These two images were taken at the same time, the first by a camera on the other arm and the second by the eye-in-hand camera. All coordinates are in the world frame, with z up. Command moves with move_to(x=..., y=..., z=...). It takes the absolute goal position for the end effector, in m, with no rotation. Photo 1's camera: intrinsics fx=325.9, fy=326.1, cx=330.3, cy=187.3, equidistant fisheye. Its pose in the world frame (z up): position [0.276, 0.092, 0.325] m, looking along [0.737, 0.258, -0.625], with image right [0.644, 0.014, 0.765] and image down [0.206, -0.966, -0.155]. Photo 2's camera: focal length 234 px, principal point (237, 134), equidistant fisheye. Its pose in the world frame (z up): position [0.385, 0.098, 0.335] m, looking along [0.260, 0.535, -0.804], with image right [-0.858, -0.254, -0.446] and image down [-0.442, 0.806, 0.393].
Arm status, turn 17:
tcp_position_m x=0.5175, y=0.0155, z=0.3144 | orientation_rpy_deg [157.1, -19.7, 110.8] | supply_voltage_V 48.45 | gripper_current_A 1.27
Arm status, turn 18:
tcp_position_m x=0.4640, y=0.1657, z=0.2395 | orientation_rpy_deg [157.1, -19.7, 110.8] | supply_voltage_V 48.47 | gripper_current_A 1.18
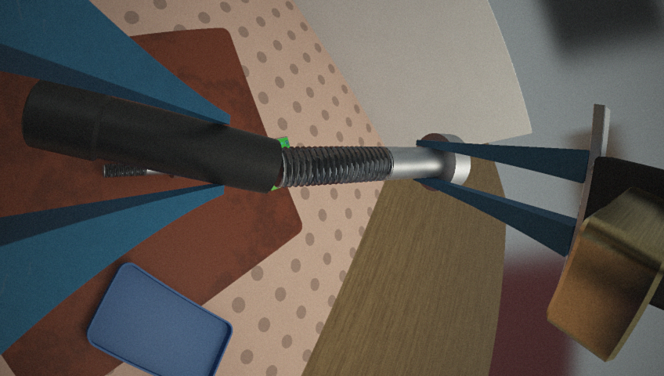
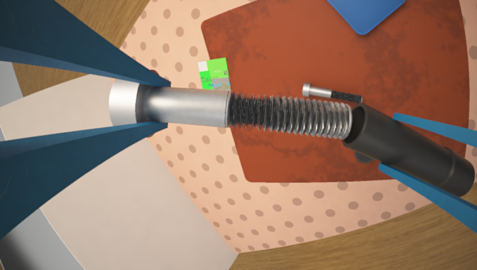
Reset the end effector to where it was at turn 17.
move_to(x=0.5175, y=0.0155, z=0.3144)

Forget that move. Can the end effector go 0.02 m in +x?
move_to(x=0.4840, y=0.1657, z=0.2395)
